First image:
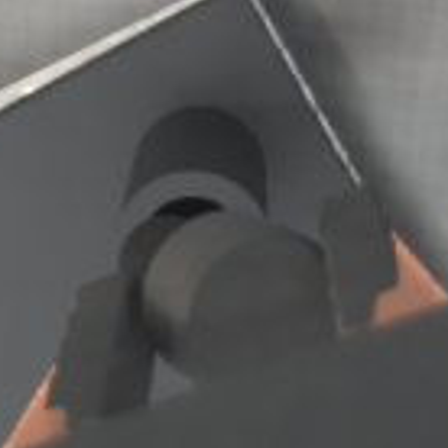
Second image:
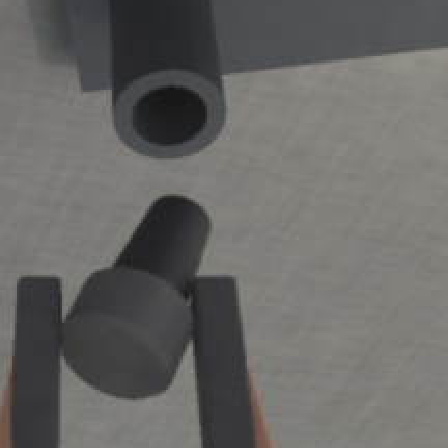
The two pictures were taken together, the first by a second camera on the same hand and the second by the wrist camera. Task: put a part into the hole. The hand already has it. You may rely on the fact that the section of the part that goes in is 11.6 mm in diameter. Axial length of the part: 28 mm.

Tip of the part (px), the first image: [163, 261]
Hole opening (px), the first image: [192, 246]
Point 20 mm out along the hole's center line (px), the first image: [187, 306]
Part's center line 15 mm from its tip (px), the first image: [213, 289]
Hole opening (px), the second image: [169, 116]
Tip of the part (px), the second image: [180, 220]
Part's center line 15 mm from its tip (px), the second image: [146, 291]
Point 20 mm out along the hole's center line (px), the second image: [177, 206]
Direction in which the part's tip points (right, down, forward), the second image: [0.37, -0.68, 0.64]
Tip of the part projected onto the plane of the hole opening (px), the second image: [173, 139]
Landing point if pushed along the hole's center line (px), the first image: [170, 211]
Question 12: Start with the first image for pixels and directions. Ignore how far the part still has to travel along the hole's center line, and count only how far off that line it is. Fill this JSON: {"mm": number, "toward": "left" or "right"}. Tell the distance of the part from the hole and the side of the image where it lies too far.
{"mm": 2.9, "toward": "left"}
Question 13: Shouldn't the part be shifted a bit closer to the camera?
No
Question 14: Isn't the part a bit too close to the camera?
Yes
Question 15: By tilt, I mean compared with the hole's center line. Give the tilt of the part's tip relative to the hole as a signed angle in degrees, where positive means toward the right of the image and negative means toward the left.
-20°
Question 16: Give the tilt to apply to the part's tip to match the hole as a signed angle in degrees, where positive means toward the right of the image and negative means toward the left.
+20°
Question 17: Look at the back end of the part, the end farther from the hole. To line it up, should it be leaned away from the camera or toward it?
Away
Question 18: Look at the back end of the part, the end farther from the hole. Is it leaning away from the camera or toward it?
Toward it
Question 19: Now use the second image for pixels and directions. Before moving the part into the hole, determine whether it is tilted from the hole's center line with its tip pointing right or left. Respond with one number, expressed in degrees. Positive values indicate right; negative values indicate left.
21
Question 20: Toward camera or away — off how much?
4.8 mm away from the camera.
